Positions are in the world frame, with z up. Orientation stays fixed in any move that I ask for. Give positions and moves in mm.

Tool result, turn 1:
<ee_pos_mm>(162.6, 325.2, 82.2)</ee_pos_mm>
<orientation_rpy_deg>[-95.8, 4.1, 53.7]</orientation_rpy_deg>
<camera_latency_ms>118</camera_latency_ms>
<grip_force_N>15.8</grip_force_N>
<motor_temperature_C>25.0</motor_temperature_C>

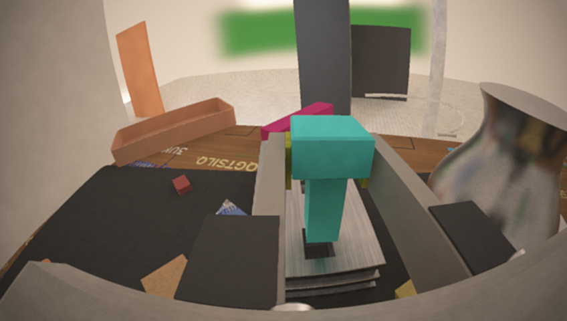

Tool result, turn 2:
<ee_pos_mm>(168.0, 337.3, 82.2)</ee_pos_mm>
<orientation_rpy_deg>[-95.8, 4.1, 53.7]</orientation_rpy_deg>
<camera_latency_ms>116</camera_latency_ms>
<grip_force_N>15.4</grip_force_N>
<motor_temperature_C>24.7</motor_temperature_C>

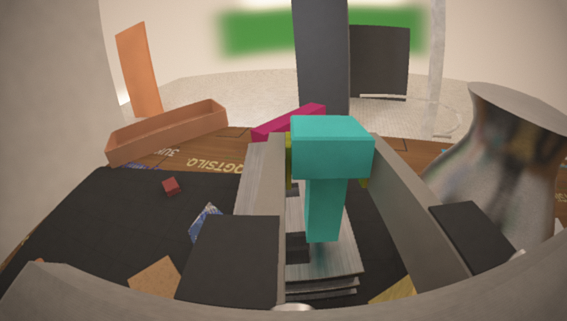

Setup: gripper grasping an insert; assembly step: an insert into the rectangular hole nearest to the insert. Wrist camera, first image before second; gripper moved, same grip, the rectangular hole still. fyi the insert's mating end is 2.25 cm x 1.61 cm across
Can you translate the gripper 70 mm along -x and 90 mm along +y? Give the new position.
(98.0, 427.3, 82.2)
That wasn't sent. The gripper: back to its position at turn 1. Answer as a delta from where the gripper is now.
(-5.4, -12.1, 0.0)
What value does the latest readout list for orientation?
[-95.8, 4.1, 53.7]
